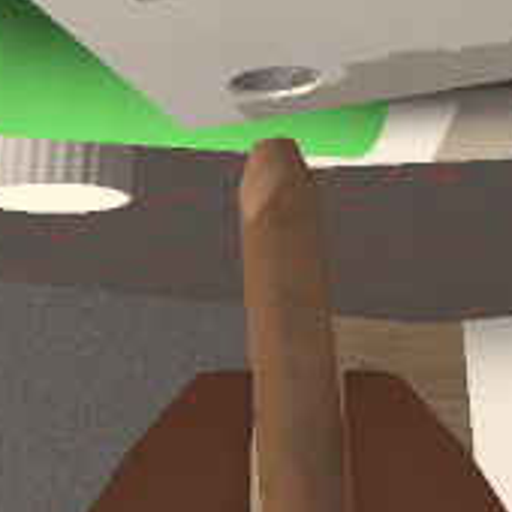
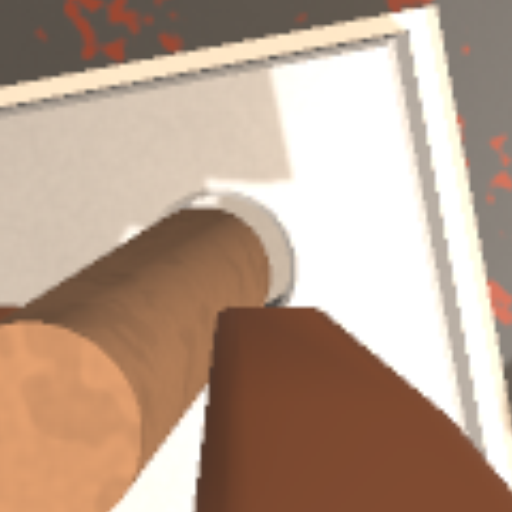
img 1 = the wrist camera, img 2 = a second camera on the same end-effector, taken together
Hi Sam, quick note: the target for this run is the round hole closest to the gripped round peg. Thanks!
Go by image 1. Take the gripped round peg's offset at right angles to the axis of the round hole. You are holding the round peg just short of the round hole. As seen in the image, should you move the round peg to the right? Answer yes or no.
Yes
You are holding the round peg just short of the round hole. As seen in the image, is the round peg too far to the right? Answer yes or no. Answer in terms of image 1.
No
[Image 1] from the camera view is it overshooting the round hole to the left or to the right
to the left
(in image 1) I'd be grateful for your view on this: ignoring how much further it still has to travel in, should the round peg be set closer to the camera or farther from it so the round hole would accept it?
closer
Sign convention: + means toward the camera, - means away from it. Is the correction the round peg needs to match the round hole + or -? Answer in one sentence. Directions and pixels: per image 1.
The correction is +.
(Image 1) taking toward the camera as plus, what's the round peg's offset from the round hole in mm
-1.7 mm
